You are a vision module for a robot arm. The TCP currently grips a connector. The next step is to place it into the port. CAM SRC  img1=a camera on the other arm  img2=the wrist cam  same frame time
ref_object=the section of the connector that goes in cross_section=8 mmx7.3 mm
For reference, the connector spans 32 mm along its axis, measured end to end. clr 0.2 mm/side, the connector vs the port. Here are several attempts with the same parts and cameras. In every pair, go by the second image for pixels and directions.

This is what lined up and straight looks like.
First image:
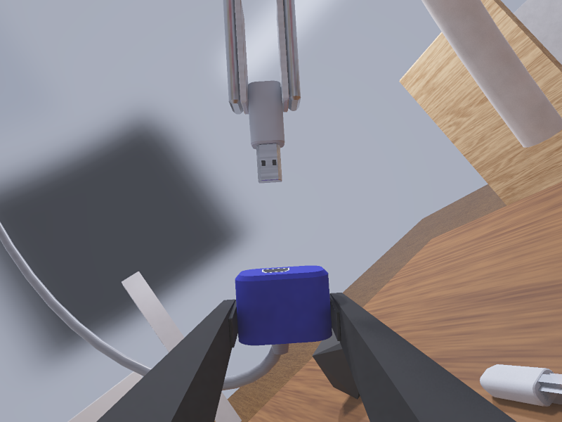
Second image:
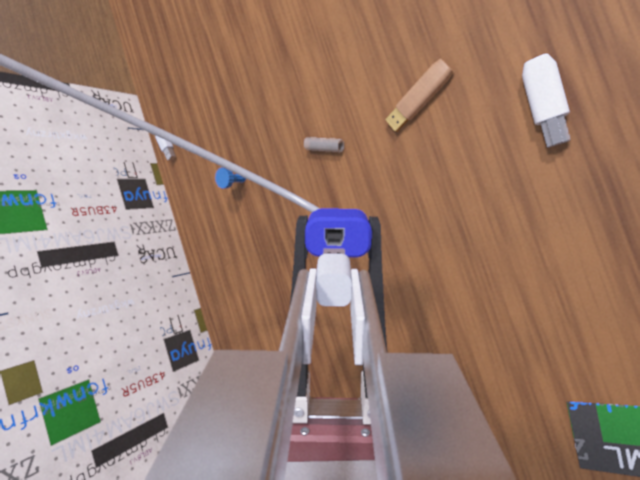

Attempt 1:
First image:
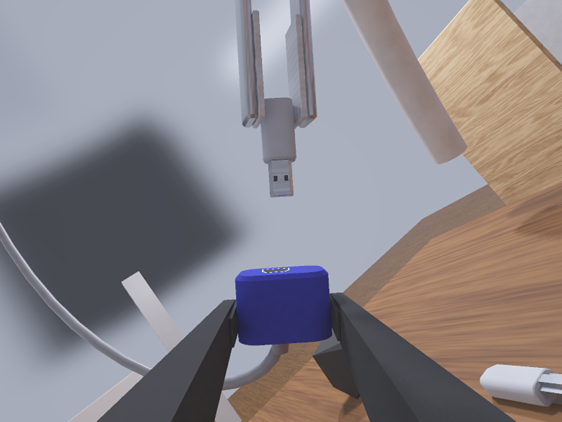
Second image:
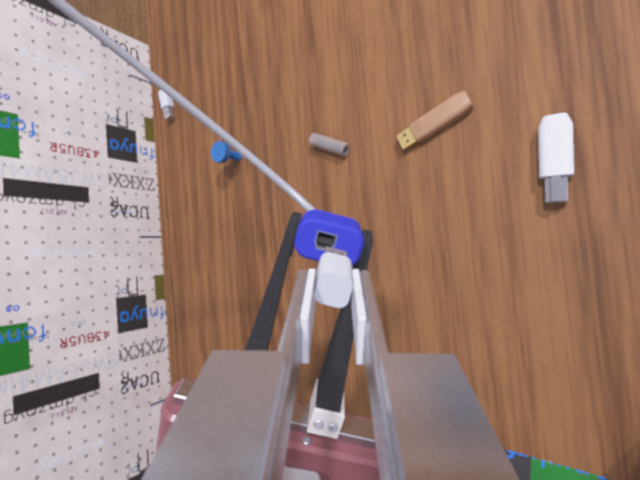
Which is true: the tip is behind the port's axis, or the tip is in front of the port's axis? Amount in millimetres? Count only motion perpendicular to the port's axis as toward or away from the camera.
1.0 mm in front
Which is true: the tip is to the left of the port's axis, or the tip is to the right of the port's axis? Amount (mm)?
3.9 mm right
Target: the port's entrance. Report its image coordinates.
(325, 241)
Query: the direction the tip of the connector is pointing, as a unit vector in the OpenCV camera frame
[0.02, -0.28, 0.96]
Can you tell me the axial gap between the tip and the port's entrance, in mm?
24.6

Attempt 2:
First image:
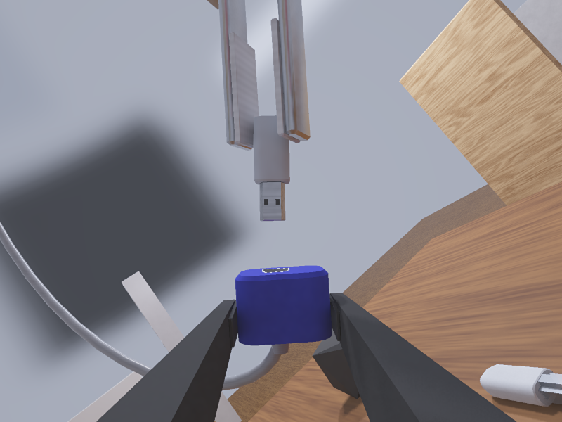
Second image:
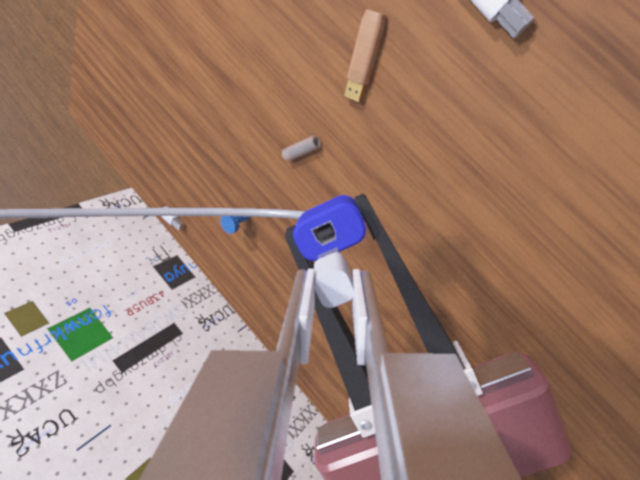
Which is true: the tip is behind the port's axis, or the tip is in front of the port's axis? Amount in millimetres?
5.6 mm behind
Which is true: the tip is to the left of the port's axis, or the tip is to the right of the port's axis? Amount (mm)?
3.2 mm right
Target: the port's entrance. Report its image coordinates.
(324, 233)
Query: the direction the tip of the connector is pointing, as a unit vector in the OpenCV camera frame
[-0.02, -0.25, 0.97]
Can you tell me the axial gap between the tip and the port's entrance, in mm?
16.5

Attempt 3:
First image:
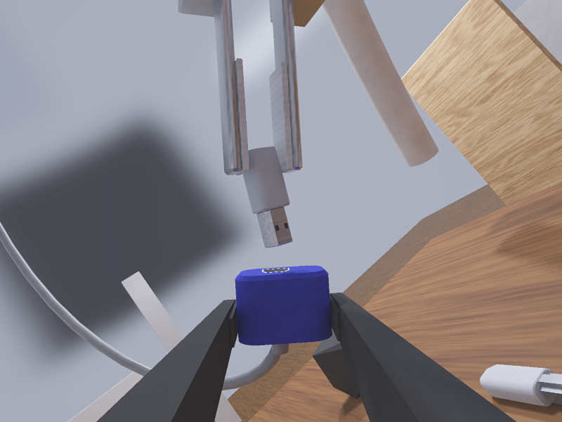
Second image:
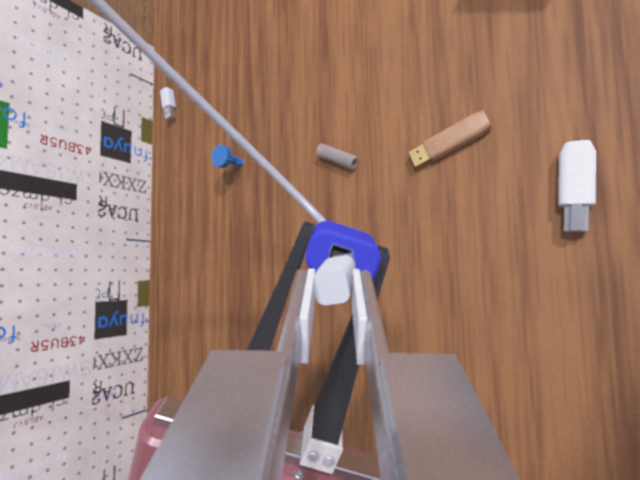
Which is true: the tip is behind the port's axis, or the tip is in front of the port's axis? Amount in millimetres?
0.8 mm behind
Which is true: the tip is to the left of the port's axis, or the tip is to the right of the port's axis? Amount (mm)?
1.9 mm right
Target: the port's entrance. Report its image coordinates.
(339, 256)
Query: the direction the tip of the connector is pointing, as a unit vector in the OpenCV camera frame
[0.18, -0.18, 0.97]
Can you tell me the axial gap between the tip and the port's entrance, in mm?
8.5
